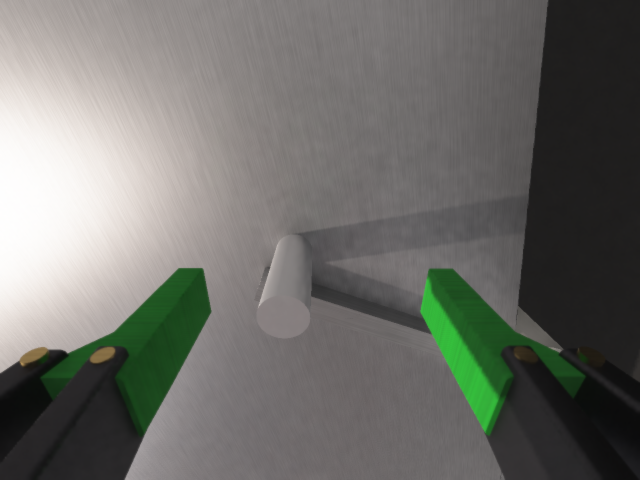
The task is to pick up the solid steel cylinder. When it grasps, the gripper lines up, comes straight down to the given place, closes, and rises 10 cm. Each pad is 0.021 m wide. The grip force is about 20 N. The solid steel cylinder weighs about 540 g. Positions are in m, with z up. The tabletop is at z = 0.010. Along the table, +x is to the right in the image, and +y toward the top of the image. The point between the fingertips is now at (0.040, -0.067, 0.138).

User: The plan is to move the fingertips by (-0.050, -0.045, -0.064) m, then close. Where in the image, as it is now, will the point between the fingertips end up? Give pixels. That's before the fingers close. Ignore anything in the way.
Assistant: (241, 292)

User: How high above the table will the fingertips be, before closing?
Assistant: 0.064 m

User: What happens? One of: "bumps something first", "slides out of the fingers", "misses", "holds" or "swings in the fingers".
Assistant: bumps something first

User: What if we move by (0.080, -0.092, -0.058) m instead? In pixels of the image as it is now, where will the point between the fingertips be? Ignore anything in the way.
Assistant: (428, 350)

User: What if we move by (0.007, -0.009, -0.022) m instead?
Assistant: (331, 280)

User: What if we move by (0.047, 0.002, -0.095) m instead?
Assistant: (383, 209)

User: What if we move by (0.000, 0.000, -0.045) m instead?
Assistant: (316, 242)

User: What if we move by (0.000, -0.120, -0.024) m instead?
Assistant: (317, 425)

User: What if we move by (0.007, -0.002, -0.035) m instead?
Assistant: (330, 254)

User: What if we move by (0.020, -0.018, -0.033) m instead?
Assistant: (355, 283)

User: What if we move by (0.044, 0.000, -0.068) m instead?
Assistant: (387, 226)
